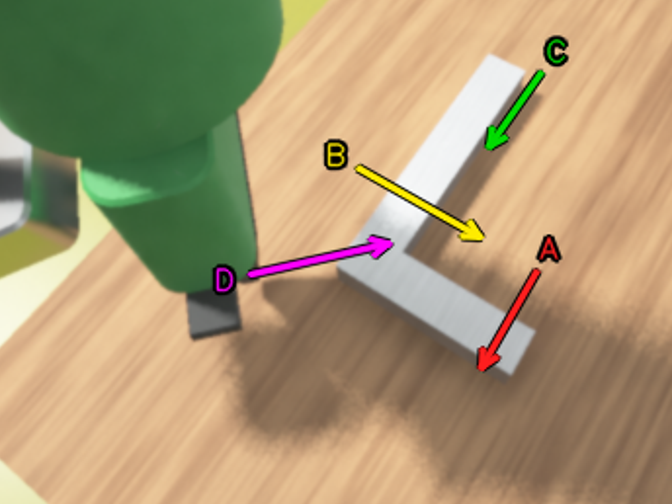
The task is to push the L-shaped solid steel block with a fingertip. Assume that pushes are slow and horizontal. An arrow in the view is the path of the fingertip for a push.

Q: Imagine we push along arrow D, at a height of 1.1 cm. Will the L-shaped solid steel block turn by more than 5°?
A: Yes

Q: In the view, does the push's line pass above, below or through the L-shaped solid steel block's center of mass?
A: Below it

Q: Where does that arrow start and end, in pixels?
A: From [250, 274] to [388, 243]
